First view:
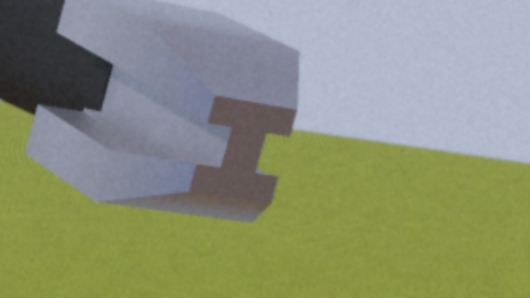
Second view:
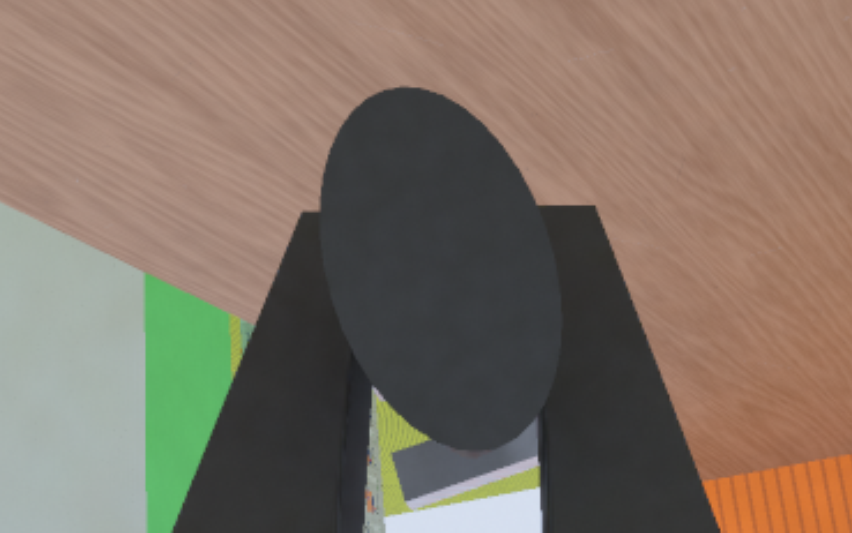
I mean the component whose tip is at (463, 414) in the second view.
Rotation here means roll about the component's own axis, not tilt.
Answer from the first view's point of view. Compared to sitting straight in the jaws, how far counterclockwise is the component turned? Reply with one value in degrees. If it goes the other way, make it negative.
-17
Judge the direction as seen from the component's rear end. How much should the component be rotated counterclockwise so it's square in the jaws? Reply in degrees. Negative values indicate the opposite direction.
-17
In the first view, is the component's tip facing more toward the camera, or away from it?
Toward
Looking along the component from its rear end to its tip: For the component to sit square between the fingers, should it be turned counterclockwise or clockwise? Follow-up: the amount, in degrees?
17 deg clockwise
